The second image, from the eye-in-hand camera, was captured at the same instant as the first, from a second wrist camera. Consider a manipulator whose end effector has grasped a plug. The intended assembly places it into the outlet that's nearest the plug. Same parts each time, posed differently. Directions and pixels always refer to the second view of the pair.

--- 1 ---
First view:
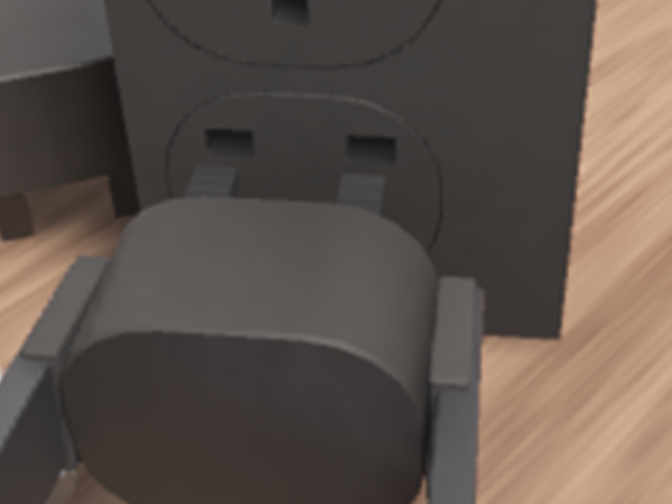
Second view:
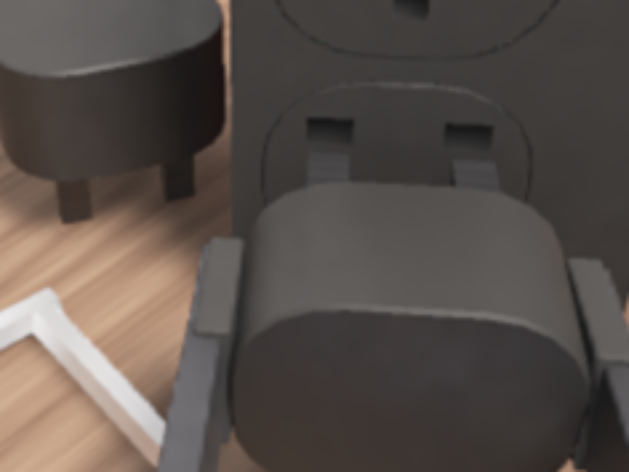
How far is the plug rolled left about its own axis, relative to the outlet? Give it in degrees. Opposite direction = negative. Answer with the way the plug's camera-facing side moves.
0

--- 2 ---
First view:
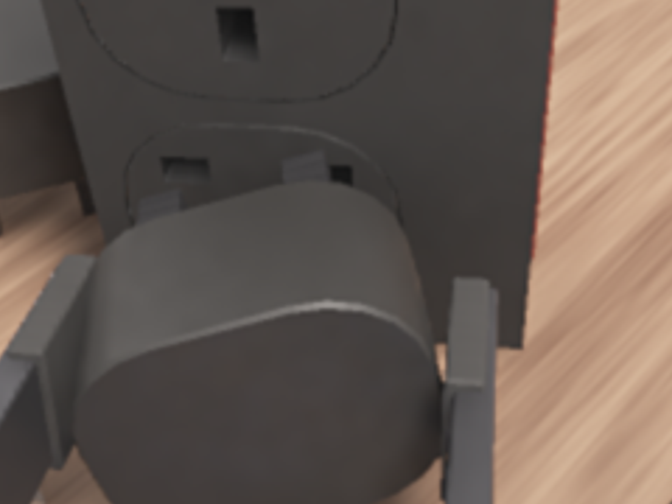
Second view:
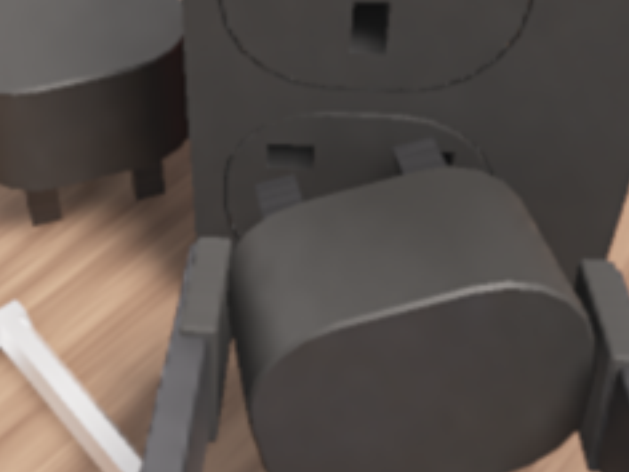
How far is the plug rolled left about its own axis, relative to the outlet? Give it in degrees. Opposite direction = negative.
12

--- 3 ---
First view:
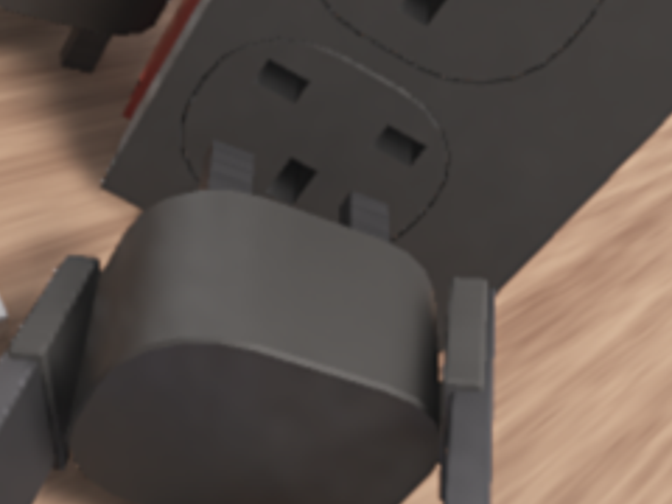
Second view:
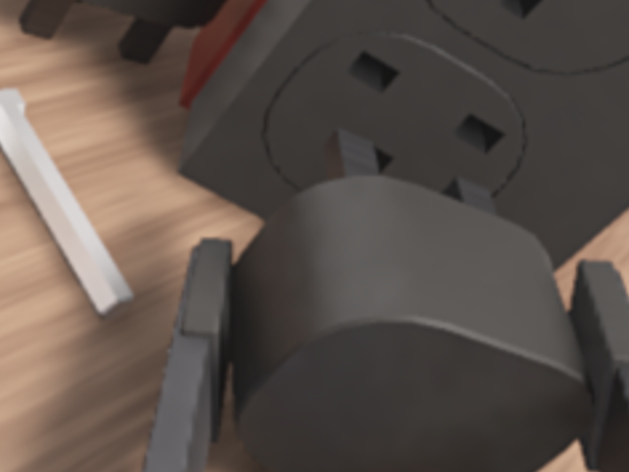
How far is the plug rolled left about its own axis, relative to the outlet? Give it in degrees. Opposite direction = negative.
2

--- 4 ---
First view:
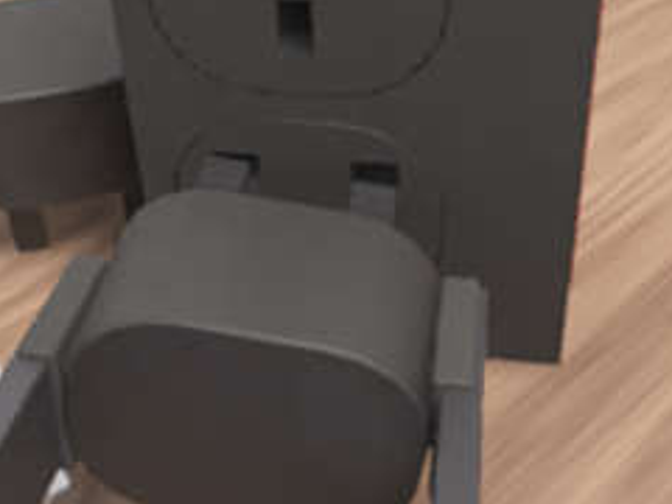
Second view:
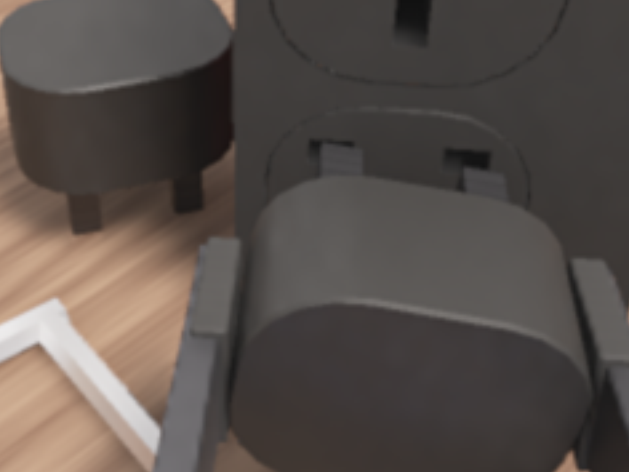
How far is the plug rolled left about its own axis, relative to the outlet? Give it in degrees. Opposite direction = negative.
-9
